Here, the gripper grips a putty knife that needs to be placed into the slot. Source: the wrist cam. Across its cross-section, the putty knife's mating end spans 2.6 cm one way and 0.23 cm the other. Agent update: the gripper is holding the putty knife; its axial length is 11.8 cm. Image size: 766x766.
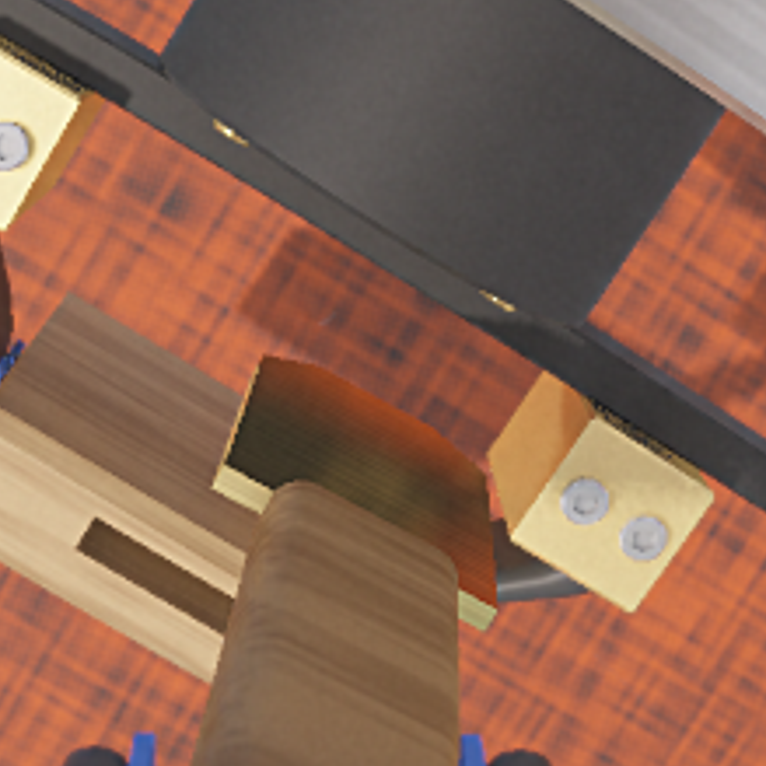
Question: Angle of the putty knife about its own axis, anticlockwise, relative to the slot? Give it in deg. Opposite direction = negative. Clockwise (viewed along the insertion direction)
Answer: 4
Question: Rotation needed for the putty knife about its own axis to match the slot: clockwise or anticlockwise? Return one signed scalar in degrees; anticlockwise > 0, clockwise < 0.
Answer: -4
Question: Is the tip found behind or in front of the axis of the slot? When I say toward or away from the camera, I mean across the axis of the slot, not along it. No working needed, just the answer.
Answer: In front
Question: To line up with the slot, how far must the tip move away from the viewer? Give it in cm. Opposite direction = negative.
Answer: 2.88
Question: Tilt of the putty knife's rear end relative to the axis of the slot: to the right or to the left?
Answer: Left
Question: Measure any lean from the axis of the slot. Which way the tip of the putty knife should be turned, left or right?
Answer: It should be turned to the left.
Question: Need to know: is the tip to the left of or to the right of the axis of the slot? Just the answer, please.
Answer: Right
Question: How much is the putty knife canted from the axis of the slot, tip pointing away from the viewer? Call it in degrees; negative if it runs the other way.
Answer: -1
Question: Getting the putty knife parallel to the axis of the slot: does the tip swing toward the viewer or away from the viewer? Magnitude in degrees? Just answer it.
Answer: Away, 1 deg
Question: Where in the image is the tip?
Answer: (373, 401)
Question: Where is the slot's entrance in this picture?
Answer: (190, 594)
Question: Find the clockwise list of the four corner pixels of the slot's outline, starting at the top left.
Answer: (94, 515), (306, 640), (284, 671), (74, 549)
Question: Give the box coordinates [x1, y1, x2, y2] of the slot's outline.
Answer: [74, 515, 306, 671]
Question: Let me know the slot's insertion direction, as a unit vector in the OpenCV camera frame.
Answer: [0.03, -0.33, 0.94]
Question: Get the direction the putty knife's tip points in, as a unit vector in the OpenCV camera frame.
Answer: [0.07, -0.34, 0.94]
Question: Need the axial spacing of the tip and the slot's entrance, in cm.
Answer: 0.90 cm
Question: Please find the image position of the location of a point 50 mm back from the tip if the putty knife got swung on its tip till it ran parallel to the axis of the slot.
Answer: (374, 578)
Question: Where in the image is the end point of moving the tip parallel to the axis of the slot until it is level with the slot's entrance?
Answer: (373, 378)
